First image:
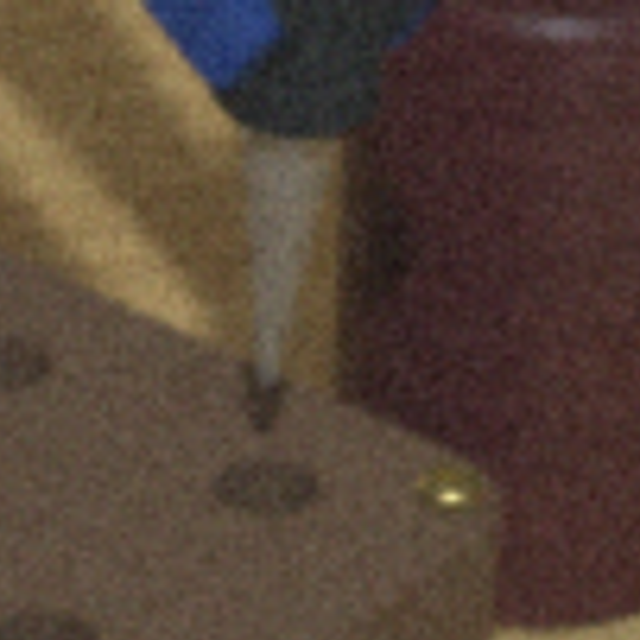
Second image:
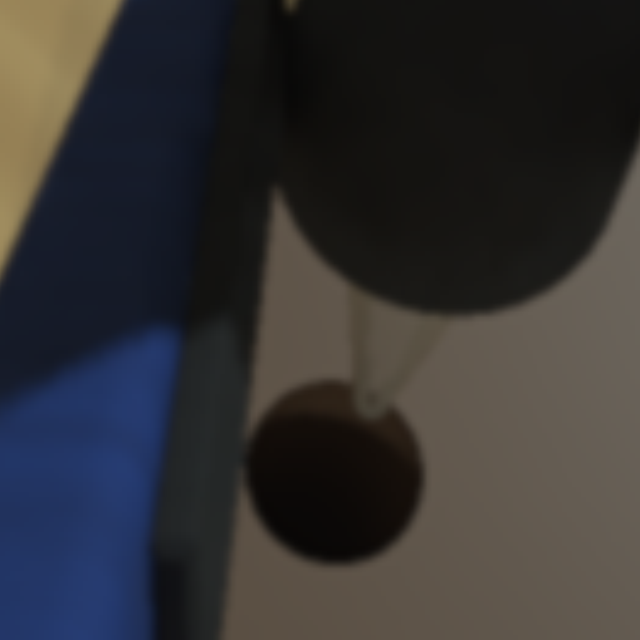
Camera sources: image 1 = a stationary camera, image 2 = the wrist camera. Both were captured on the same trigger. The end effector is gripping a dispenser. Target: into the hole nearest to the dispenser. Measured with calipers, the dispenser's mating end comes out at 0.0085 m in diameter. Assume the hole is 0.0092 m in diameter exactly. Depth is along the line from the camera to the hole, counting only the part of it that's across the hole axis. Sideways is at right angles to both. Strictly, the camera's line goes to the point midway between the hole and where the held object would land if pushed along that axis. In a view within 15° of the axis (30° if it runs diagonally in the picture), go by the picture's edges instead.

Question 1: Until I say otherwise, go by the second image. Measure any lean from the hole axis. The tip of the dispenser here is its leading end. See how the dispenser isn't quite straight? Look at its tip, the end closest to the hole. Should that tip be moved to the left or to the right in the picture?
Left

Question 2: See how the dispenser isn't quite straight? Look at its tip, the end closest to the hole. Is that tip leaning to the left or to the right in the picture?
Right
